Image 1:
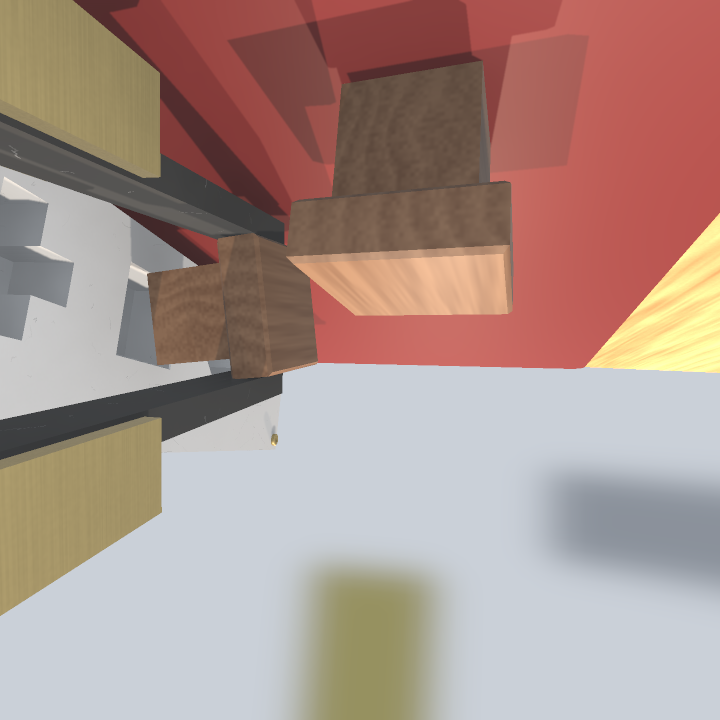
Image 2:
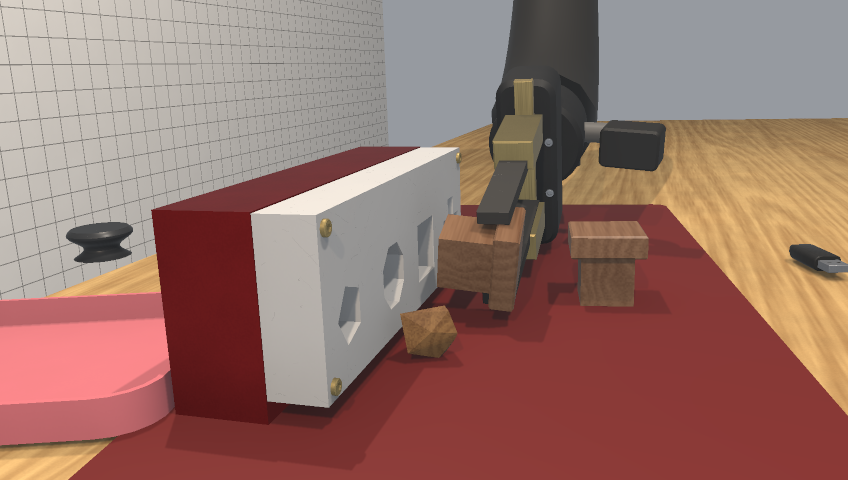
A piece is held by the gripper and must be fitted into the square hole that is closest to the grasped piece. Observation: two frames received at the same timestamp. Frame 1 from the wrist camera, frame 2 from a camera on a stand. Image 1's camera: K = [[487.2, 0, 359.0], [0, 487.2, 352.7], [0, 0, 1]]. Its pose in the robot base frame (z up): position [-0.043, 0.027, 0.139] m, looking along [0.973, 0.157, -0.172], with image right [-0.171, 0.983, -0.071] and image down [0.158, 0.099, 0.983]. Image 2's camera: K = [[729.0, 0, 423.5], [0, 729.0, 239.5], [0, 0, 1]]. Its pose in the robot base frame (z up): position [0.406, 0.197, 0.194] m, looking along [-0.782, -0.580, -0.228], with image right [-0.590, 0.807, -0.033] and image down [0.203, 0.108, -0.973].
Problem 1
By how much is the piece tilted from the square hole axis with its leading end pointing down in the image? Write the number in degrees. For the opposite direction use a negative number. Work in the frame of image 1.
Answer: 7.1

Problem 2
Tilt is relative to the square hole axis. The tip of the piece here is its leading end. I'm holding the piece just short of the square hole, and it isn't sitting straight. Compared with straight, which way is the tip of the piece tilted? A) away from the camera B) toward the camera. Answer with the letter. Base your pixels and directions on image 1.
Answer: A

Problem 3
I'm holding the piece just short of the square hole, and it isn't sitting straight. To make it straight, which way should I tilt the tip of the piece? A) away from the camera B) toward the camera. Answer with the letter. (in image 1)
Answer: B

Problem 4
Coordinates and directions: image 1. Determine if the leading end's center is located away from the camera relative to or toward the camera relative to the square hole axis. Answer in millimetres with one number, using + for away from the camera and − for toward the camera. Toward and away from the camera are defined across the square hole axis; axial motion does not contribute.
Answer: 2

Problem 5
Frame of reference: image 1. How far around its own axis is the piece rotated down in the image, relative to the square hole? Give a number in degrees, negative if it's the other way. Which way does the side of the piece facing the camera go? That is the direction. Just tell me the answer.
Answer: 14.1

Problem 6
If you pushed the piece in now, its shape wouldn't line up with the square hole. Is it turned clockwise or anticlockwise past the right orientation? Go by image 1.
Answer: It's turned anticlockwise past it.

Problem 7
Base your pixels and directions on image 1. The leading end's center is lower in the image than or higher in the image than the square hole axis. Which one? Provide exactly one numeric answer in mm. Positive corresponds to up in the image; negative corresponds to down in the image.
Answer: 0
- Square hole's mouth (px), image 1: (152, 319)
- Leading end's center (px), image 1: (180, 319)
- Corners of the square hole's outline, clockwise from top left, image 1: (131, 263), (180, 291), (169, 368), (117, 353)
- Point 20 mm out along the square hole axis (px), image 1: (209, 321)
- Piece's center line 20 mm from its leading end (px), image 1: (236, 313)
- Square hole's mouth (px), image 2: (426, 247)
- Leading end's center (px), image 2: (442, 249)
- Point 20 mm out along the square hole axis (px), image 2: (464, 248)
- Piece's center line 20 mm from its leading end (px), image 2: (482, 254)
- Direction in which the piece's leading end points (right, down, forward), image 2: [-0.98, -0.11, 0.16]
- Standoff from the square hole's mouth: 9 mm
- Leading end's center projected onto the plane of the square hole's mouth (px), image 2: (425, 249)
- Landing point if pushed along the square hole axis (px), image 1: (155, 318)

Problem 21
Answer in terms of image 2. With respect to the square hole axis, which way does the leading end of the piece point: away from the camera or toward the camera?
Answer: Toward
